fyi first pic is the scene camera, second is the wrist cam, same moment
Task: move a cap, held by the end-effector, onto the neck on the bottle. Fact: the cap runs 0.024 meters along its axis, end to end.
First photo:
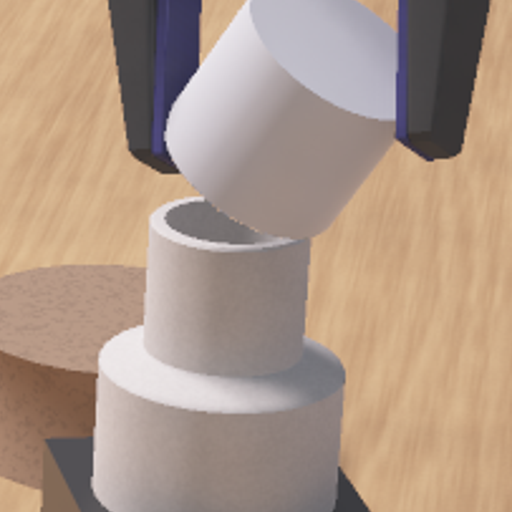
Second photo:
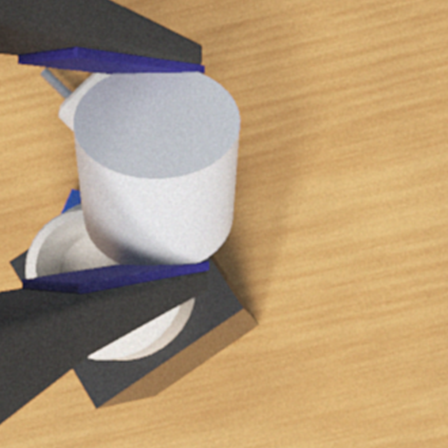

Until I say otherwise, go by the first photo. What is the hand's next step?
Tilt the cap's back end 27° left and 17° farther from the camera, pivoting on its leading end. Shift the cap 2.1 mm left and 19.4 mm farther from the camera. Then slide it straight on.
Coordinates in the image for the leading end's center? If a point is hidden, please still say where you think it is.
(249, 168)
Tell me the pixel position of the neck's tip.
(230, 221)
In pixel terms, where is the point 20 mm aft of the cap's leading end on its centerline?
(323, 67)
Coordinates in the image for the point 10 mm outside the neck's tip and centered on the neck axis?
(234, 157)
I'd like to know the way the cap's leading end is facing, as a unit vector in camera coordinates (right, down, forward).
[-0.41, 0.68, 0.60]
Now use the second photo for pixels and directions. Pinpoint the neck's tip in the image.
(82, 265)
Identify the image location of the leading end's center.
(158, 212)
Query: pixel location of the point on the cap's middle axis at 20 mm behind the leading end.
(157, 135)
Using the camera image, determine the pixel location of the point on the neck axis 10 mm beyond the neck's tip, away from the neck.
(69, 259)
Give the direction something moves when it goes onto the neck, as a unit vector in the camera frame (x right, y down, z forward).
[0.09, 0.24, 0.97]
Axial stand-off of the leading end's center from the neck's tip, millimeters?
15.1 mm
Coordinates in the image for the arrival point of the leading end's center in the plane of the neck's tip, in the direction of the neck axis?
(170, 225)
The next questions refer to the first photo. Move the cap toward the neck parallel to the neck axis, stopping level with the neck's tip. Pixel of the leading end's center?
(242, 268)
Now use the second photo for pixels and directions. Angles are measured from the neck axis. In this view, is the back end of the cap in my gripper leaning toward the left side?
No
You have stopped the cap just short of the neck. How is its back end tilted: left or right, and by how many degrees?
Right, 7°
